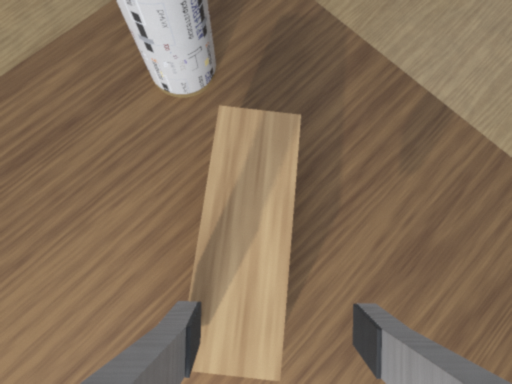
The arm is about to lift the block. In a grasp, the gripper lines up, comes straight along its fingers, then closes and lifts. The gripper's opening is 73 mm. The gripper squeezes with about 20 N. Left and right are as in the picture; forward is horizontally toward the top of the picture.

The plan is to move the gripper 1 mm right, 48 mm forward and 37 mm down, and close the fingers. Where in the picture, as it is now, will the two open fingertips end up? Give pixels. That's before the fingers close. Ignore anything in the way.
(213, 232) and (328, 234)

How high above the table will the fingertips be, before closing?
25 mm

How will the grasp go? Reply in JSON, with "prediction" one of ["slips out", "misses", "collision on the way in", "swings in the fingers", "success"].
{"prediction": "collision on the way in"}

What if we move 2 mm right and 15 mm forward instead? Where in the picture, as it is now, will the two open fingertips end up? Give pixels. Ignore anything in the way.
(207, 288) and (354, 290)

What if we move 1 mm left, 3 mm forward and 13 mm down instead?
(203, 311) and (342, 313)

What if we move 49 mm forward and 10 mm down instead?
(207, 224) and (339, 227)

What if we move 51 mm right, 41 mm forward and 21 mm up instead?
(312, 230) and (469, 233)
